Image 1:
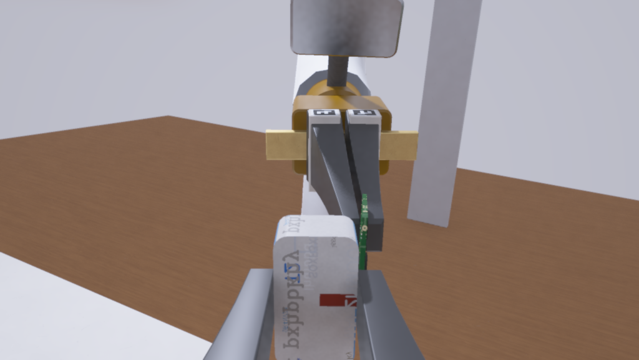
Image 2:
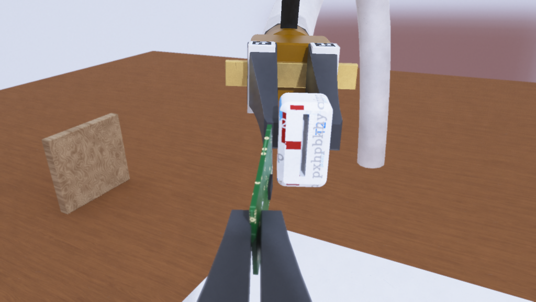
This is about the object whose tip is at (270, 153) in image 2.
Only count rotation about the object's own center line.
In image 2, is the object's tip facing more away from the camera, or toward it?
Away
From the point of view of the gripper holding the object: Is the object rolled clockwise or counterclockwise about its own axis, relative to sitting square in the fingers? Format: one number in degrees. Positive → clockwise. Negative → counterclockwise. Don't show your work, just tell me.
-2.9
